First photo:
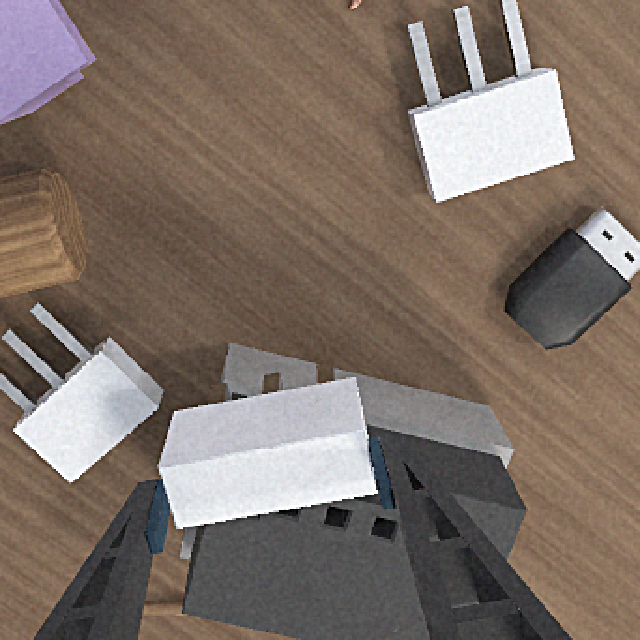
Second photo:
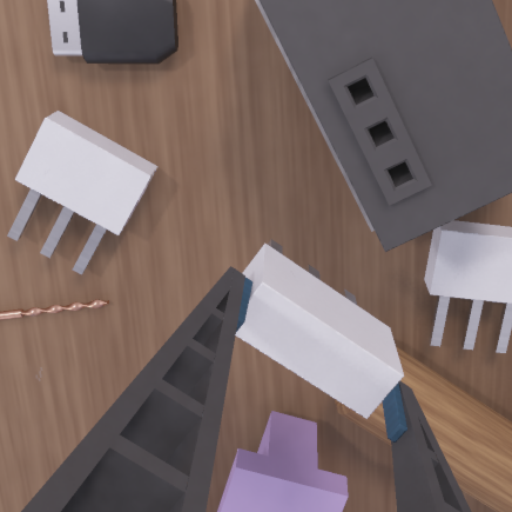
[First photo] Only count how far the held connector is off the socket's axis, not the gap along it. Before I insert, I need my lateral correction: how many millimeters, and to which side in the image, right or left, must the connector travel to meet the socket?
13 mm, right

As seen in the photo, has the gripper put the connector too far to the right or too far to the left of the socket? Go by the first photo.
It has put it too far to the left.

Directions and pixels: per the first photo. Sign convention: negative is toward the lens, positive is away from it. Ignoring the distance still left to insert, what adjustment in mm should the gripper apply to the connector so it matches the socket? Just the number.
39

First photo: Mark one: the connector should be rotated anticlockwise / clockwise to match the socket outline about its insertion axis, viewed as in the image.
clockwise

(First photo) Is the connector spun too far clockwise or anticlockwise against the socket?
anticlockwise
